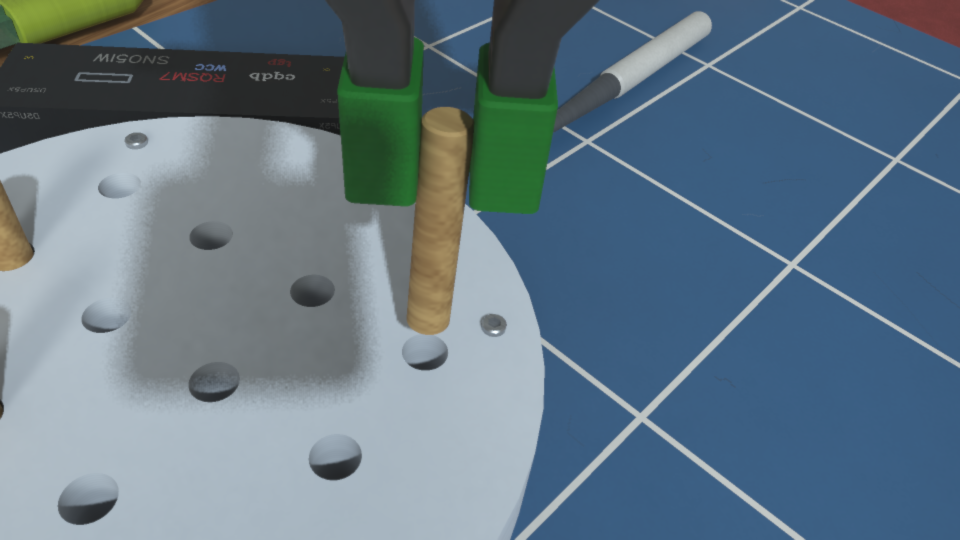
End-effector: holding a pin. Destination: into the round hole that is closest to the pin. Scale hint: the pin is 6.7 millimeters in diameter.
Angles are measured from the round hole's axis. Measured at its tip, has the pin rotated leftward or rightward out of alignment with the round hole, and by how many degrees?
Leftward, 2°

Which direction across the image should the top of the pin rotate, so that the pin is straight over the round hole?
Left

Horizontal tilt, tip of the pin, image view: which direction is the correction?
Right

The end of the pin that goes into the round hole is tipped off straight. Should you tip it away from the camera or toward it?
away

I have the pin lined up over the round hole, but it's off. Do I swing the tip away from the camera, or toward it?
Away from the camera.

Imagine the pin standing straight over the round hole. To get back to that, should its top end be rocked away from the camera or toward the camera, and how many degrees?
Toward the camera, 4 degrees.
